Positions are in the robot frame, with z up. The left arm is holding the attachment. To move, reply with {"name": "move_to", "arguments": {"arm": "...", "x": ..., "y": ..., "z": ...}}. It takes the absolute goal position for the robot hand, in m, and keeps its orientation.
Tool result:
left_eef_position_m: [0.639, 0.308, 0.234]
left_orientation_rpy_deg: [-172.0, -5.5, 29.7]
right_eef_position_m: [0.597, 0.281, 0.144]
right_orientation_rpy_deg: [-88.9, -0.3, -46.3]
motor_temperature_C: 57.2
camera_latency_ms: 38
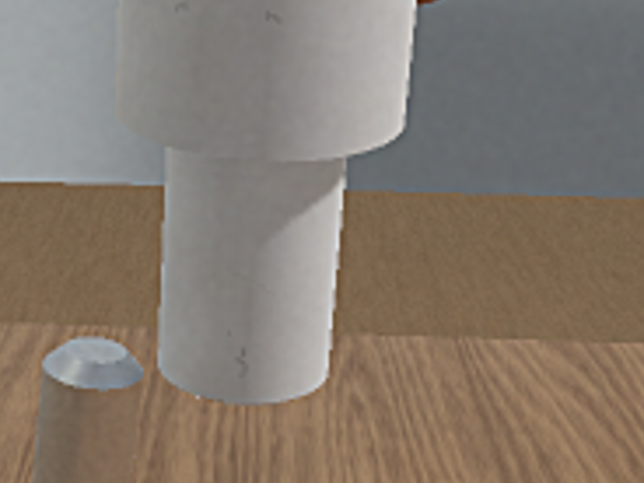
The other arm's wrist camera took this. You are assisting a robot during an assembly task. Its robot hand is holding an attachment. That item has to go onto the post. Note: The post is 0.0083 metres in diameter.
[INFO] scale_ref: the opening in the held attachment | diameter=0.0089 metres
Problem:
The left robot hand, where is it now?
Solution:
[0.639, 0.308, 0.234]
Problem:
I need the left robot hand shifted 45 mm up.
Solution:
{"name": "move_to", "arguments": {"arm": "left", "x": 0.639, "y": 0.308, "z": 0.279}}
